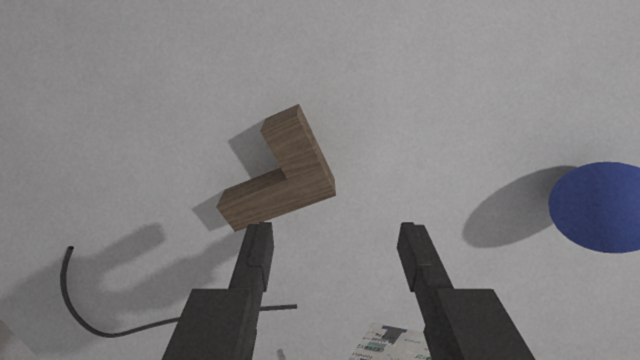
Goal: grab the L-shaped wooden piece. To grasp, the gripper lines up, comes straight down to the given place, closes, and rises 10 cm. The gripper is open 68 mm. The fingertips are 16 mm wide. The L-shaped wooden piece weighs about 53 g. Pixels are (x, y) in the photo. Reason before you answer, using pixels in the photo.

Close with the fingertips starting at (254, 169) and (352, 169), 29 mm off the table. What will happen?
Way in: clear.
Between the pads: nothing. They close 4 mm short of it.
Answer: The fingers miss it, and close on air.
